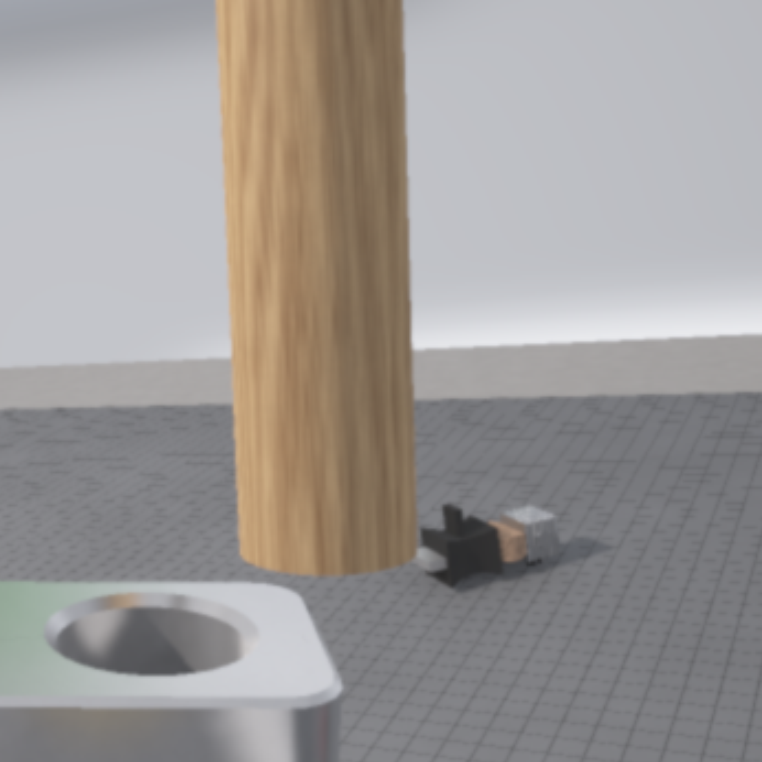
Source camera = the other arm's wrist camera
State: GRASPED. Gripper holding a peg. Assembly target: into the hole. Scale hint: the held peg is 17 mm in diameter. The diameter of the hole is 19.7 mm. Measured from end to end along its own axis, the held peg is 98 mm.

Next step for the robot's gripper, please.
Swing the peg's back end 4° to the right and 3° toward the viewer, pivoting on its tip. Move the peg 17 mm to the left and 3 mm away from the viewer. Then guide it straight in.
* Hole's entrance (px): [151, 630]
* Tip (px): [327, 550]
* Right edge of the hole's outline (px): [247, 635]
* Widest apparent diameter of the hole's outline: 191 px
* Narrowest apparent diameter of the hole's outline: 74 px
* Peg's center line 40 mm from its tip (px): [312, 132]
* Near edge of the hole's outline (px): [143, 670]
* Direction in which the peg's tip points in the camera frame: [0.06, 0.99, 0.12]
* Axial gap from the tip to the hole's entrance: 11 mm
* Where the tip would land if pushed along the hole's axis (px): [324, 652]
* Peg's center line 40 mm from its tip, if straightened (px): [342, 131]
